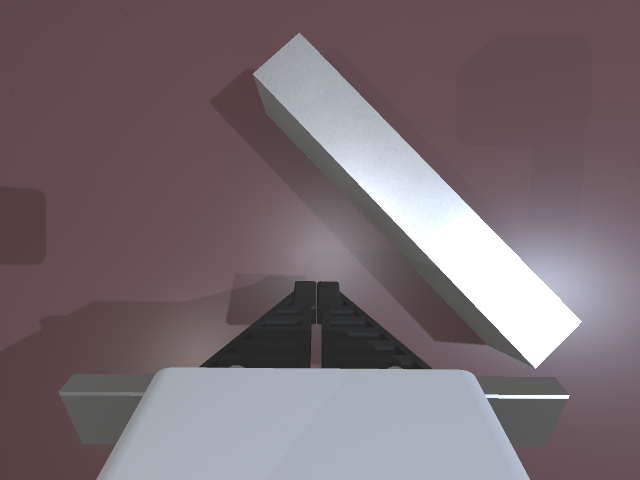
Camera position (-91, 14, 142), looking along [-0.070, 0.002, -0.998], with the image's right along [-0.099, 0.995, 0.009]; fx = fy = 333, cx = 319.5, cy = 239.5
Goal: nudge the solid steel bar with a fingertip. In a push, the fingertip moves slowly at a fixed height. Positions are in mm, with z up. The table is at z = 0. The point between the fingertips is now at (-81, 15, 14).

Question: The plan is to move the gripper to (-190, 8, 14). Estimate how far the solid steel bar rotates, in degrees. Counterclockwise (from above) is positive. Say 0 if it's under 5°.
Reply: -27
